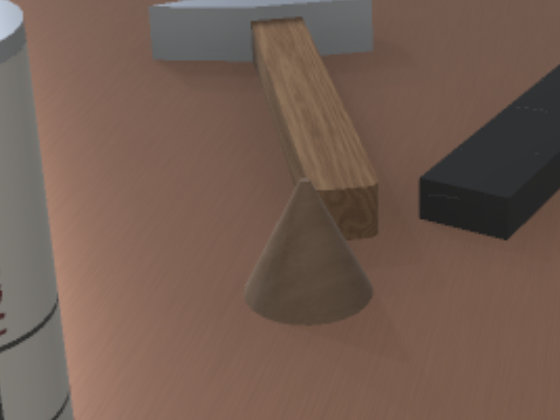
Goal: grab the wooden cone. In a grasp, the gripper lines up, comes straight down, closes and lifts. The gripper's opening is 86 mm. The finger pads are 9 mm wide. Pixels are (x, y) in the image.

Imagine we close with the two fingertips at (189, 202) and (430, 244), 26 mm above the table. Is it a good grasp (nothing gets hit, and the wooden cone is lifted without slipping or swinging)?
Yes.
